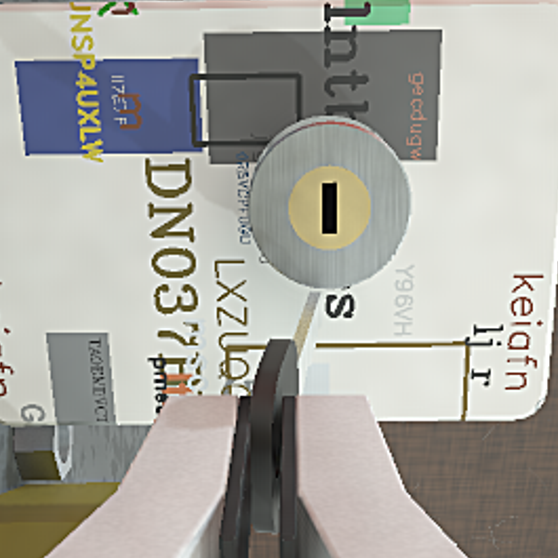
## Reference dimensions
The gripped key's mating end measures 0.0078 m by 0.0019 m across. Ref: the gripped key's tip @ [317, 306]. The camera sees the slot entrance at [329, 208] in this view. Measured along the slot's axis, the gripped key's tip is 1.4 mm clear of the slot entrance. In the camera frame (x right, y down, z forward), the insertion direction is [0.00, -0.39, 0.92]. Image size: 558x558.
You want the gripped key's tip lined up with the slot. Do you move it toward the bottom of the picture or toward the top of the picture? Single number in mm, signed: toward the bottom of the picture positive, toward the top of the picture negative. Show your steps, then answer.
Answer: Tip at [317, 306], slot at [329, 208]
Gap along the axis ≈ 1.4 mm
Pushed straight in, it lands at [317, 304]
Its miss has a component of 96.1 px toward the bottom of the picture
Scale that way ≈ 5.85 px/mm
Offset = 96.1 / 5.85 = 16.4 mm
So: -16.4

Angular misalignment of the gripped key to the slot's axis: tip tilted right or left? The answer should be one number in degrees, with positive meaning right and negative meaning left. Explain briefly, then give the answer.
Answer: Tip at [317, 306]
50 mm back along its center line: [269, 454]
If it were straight, that would be at [327, 406]
The difference has a component of 57.8 px left
At about 7.81 px/mm, that's 57.8 / 7.81 = 7.4 mm
Its tail end leans asin(7.4 / 50) = 9° that way, so its tip points right
So: +9

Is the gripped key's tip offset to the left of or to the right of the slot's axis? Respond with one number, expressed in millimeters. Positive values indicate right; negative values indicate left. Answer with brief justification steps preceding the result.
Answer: Tip at [317, 306], slot at [329, 208]
Gap along the axis ≈ 1.4 mm
Pushed straight in, it lands at [317, 304]
Its miss has a component of 10.9 px left
Scale that way ≈ 5.86 px/mm
Offset = 10.9 / 5.86 = 1.9 mm
So: -1.9

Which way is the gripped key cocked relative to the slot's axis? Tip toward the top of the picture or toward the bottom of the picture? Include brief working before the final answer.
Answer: Tip at [317, 306]
50 mm back along its center line: [269, 454]
If it were straight, that would be at [327, 406]
The difference has a component of 51.5 px toward the bottom of the picture
At about 7.26 px/mm, that's 51.5 / 7.26 = 7.1 mm
Its tail end leans asin(7.1 / 50) = 8° that way, so its tip points toward the top of the picture
So: Up

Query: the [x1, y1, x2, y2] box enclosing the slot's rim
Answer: [322, 182, 337, 233]

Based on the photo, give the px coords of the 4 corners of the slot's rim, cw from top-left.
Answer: [322, 182], [337, 182], [336, 233], [322, 233]

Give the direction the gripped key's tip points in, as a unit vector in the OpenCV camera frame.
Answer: [0.15, -0.51, 0.85]
